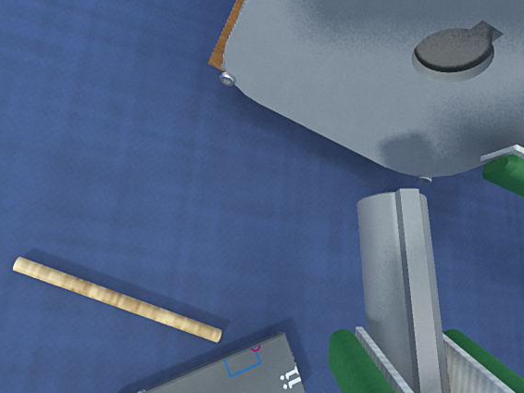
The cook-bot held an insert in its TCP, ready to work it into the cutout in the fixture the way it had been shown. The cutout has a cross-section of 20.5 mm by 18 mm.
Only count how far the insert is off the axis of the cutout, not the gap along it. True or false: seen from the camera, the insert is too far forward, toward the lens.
False
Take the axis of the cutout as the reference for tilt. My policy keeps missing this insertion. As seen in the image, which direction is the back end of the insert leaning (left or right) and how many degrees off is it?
Right, 15 degrees
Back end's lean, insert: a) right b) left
a
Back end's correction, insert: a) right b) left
b
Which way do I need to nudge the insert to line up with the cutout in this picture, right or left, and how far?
Right, 7.2 mm
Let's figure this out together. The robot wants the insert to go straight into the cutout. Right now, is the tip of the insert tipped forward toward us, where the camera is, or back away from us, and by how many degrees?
Forward toward us, 12 degrees.
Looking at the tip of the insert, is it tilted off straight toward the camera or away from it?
Toward
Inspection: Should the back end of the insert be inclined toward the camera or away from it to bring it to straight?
The back end should be inclined 12° toward the camera.
